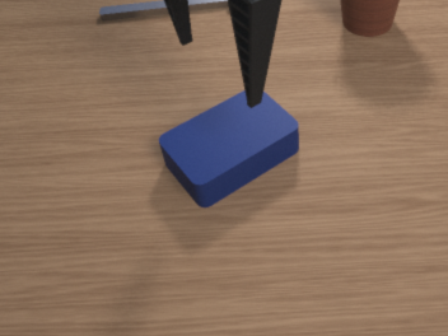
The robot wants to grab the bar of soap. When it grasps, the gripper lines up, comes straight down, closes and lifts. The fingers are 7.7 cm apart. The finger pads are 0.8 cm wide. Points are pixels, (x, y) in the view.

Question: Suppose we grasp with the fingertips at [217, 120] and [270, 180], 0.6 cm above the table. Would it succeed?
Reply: Yes.
